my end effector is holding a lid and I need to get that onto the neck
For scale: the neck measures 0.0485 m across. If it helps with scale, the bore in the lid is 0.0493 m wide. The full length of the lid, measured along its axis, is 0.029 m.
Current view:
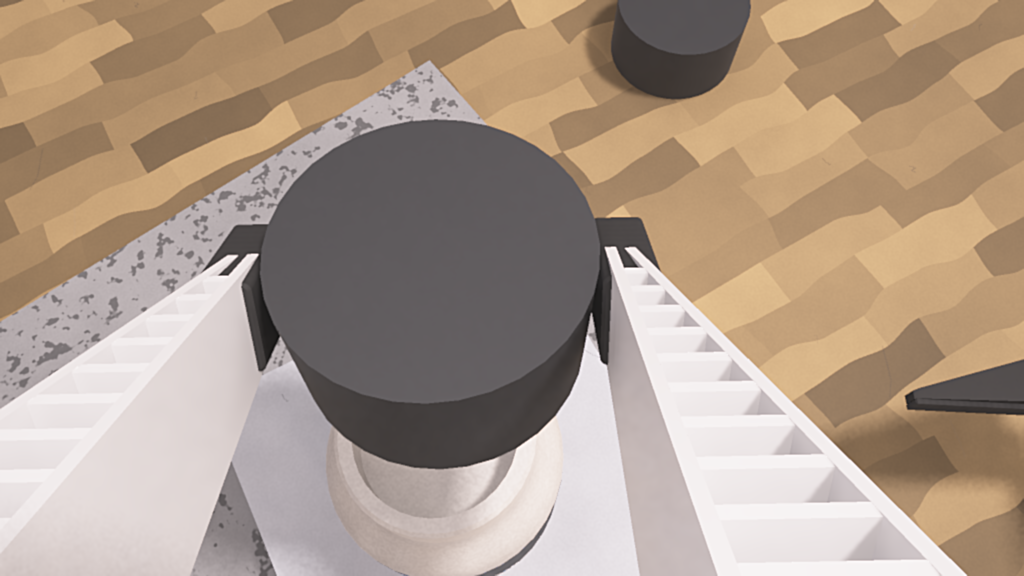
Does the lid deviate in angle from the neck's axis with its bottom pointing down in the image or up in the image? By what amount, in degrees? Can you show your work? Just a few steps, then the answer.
Bottom at (443, 332)
20 mm back along its center line: (435, 277)
If it were straight, that would be at (433, 292)
The difference has a component of 16.0 px up in the image
At about 5.57 px/mm, that's 16.0 / 5.57 = 2.9 mm
Its rear end leans asin(2.9 / 20) = 8° that way, so its bottom points down in the image
Answer: down, 8°
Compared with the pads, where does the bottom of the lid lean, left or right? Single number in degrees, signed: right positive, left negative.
-1
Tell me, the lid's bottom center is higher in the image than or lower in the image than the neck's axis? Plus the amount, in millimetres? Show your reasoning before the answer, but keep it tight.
Bottom at (443, 332), neck at (435, 432)
Gap along the axis ≈ 47.5 mm
Pushed straight on, it lands at (461, 397)
Its miss has a component of 34.4 px up in the image
Scale that way ≈ 4.1 px/mm
Offset = 34.4 / 4.1 = 8.4 mm
Answer: higher, 8.4 mm
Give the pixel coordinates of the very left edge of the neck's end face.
(337, 432)
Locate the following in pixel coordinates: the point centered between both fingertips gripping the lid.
(440, 261)
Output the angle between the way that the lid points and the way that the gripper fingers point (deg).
60°
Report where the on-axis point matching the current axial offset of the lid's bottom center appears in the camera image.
(409, 376)
